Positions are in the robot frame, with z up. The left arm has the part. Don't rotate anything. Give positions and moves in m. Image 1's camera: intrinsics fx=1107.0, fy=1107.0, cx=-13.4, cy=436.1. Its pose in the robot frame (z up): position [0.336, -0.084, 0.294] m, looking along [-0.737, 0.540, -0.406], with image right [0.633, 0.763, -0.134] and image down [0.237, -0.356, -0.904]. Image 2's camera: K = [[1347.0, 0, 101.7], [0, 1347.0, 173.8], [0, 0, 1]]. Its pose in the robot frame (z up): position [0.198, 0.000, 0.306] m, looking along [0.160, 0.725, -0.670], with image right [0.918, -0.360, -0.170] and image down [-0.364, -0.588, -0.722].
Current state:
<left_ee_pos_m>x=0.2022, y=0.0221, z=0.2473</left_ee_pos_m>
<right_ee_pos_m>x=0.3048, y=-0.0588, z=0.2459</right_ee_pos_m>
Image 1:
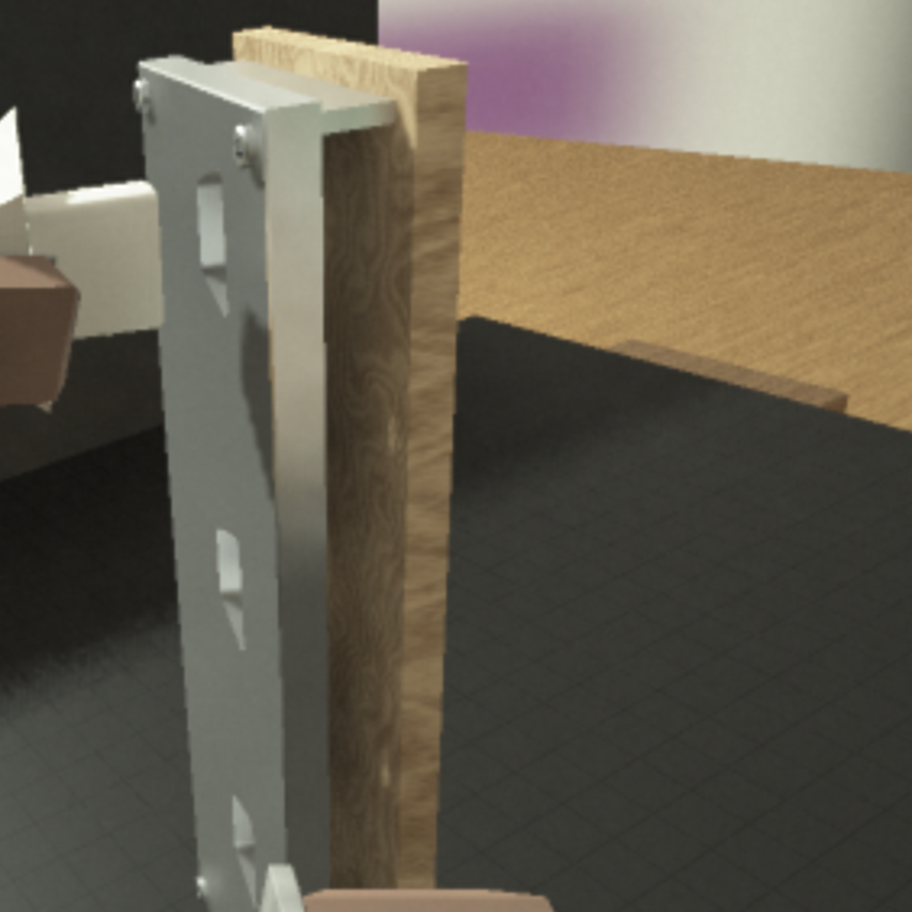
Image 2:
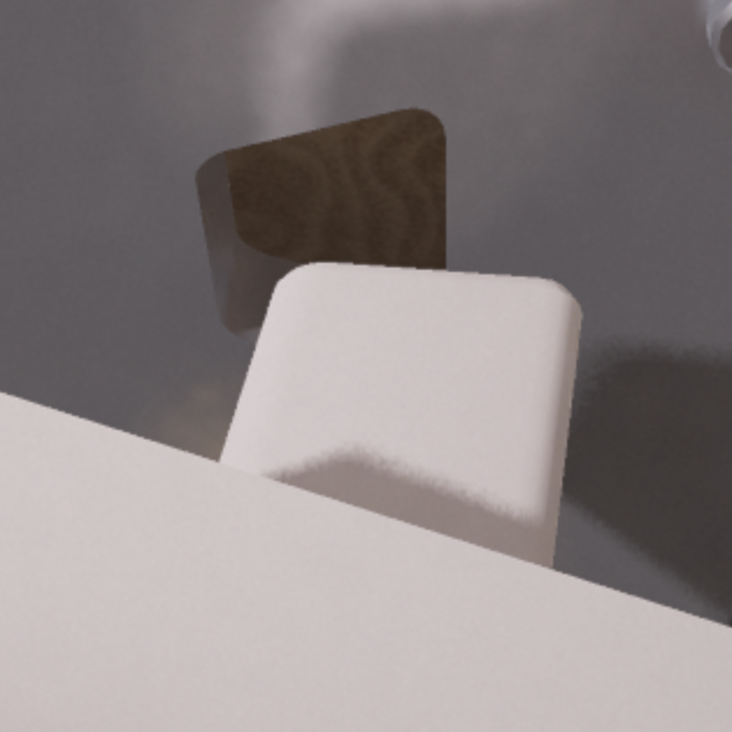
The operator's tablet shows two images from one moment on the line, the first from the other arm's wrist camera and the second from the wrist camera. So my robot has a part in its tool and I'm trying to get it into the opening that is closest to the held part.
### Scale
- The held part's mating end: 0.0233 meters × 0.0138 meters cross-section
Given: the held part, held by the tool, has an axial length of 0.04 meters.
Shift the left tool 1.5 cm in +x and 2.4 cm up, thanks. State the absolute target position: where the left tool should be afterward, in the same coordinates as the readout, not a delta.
x=0.2172, y=0.0221, z=0.2713
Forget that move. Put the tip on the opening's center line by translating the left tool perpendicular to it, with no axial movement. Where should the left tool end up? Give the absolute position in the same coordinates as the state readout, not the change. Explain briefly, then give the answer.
Now at x=0.2022, y=0.0221, z=0.2473
Move by x=-0.0037, y=0.0025, z=-0.0015
x: 0.2022 - 0.0037 = 0.1985
y: 0.0221 + 0.0025 = 0.0246
z: 0.2473 - 0.0015 = 0.2458
Answer: x=0.1985, y=0.0246, z=0.2458
